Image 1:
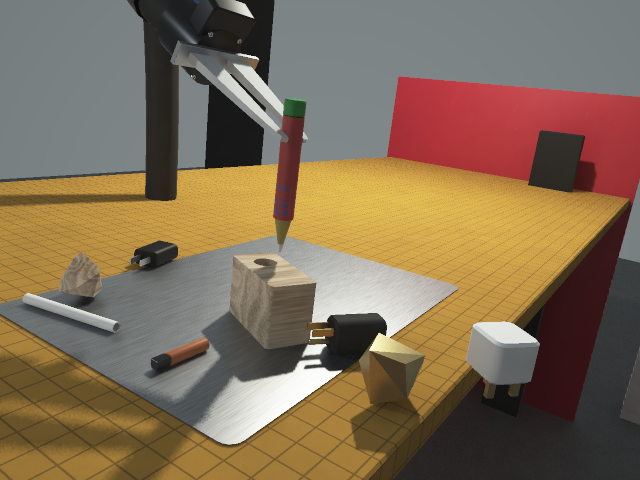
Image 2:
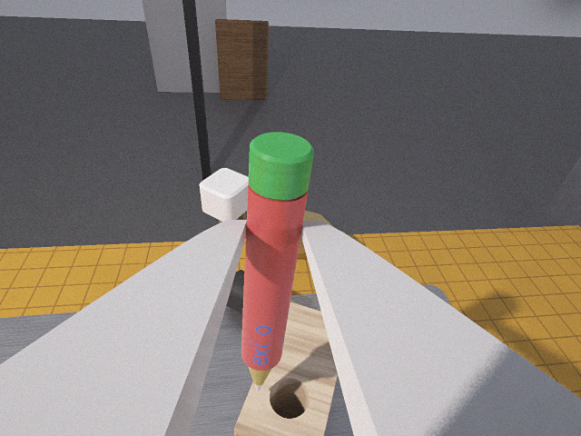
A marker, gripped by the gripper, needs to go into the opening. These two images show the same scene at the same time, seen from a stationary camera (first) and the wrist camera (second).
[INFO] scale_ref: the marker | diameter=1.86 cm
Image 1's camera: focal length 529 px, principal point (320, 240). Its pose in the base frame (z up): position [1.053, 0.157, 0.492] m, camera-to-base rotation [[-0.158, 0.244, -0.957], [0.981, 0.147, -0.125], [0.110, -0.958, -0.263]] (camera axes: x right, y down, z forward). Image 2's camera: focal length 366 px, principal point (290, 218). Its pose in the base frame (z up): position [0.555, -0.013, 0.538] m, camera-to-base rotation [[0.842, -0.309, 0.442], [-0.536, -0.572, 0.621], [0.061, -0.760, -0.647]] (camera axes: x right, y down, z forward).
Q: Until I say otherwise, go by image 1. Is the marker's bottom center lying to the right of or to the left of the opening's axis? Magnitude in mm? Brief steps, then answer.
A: Bottom at (279, 251), opening at (265, 262)
Gap along the axis ≈ 7.4 mm
Pushed straight in, it lands at (279, 259)
Its miss has a component of 13.4 px to the right
Scale that way ≈ 1.1 px/mm
Offset = 13.4 / 1.1 = 12.2 mm
So: 12.2 mm right

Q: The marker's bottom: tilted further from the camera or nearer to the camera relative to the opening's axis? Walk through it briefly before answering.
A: If it were straight, the marker would be seen about 73° from end-on
It's seen about 69° from end-on
Its upper end leans 73 - 69 = 4° nearer to the camera, so its bottom points further from the camera
So: Further

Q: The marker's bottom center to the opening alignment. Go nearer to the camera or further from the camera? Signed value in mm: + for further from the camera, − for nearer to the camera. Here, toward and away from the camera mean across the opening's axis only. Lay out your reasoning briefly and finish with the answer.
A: Image 1: bottom at (279, 251), opening at (265, 262)
Image 2: bottom at (258, 388), opening at (289, 397)
Let g be the gap along the axis, d the offset away from image 1's camera, and s the offset to the right in image 1
s ≈ 12.1 mm
In image 1 it looks 10.5 mm out along the axis: 0.95 g + 0.31 d = 10.5
In image 2 it looks 1.6 mm out along the axis: 0.4 g - 0.73 d + 0.55 s = 1.6
Solving: g = 7.5 mm, d = 11.0 mm
So: -11.0

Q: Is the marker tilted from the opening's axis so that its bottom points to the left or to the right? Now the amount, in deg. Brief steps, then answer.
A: Bottom at (279, 251)
50 mm back along its center line: (285, 199)
If it were straight, that would be at (284, 198)
The difference has a component of 0.4 px to the right
At about 1.13 px/mm, that's 0.4 / 1.13 = 0.4 mm
Its upper end leans asin(0.4 / 50) = 0° that way
So: 0°
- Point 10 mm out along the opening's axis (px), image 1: (266, 251)
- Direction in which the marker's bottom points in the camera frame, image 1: [-0.12, 0.94, 0.33]
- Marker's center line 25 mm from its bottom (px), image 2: (260, 361)
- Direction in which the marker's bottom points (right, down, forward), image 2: [-0.10, 0.79, 0.60]
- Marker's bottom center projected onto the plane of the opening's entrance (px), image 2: (258, 395)
